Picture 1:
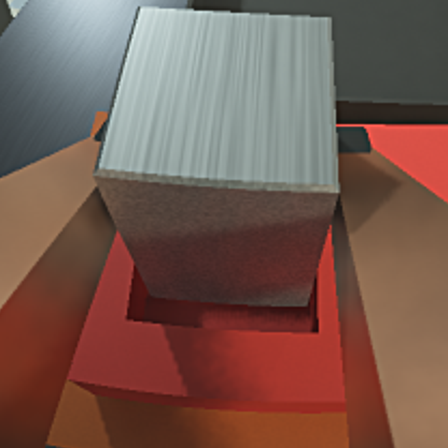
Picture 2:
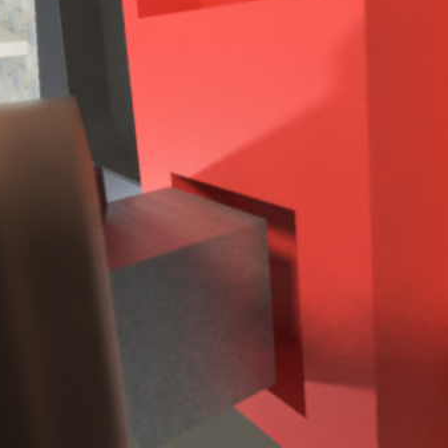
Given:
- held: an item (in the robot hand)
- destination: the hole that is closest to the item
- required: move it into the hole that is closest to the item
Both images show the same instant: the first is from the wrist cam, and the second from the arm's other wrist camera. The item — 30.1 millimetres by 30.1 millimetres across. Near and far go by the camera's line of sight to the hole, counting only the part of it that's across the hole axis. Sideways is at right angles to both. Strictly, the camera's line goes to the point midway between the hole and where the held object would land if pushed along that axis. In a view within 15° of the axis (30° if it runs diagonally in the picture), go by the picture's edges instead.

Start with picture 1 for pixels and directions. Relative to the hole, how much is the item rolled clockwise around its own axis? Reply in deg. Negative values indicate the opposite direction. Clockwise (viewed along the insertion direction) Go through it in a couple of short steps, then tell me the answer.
Across its leading end, its midline runs from (164, 231) to (302, 240)
Matched to the hole, that would run from (164, 231) to (302, 240)
So it's rolled about 0°
Answer: 0
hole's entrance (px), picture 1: (226, 245)
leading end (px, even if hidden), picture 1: (233, 237)
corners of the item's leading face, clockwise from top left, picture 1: (173, 174), (302, 181), (302, 304), (156, 294)
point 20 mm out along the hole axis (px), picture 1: (222, 203)
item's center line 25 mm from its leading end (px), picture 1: (229, 181)
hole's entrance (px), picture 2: (230, 280)
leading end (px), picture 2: (220, 274)
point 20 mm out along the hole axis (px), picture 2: (140, 315)
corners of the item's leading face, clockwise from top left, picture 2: (174, 189), (266, 221), (275, 375), (185, 313)
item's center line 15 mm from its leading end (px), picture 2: (155, 298)
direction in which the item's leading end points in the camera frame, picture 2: [0.85, -0.16, 0.51]
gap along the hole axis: 1.1 mm
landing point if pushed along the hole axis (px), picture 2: (225, 272)
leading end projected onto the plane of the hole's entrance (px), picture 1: (233, 239)
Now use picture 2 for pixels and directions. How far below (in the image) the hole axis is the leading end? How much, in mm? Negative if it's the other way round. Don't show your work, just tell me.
-1.8
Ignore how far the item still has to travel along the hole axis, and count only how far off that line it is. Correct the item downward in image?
Yes
